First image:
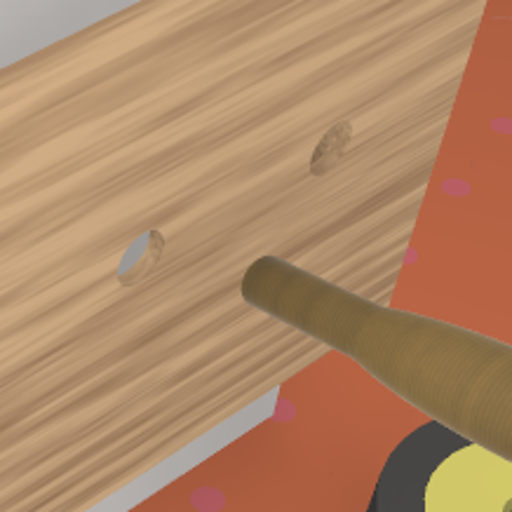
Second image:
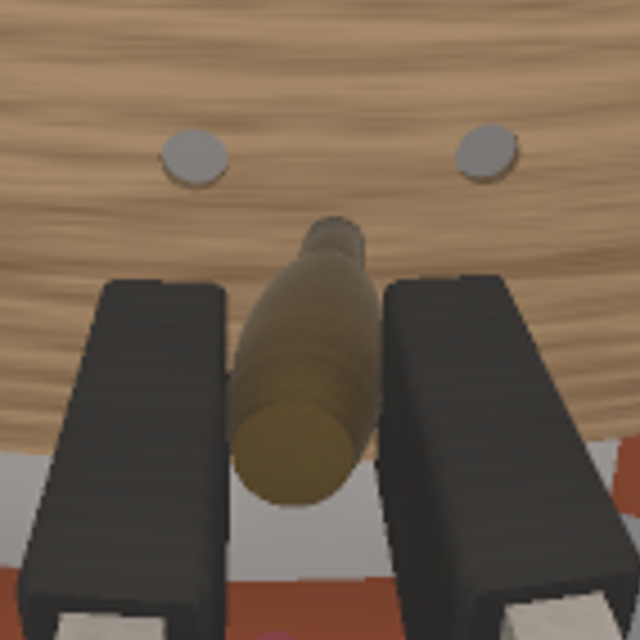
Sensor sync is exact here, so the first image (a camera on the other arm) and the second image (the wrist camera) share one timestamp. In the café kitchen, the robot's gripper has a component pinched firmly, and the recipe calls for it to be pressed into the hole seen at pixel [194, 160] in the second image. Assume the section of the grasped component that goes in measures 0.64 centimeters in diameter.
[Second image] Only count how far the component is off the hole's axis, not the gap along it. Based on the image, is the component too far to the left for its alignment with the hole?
No

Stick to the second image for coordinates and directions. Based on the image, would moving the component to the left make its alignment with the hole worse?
No

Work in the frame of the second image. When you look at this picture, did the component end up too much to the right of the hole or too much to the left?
right

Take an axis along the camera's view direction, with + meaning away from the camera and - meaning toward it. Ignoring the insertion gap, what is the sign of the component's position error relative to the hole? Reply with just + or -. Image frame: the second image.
+

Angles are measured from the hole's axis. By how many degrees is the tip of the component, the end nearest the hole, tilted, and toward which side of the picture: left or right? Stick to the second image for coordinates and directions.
6° to the right

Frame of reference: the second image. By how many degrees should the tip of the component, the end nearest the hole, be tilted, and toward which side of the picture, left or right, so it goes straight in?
6° to the left

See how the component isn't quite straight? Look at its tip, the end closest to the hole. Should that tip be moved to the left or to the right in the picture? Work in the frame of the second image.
Left

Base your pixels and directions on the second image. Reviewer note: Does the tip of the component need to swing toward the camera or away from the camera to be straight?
The tip needs to swing 15° toward the camera.

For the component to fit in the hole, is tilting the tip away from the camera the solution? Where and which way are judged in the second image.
No

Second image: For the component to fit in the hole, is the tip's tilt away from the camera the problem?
Yes
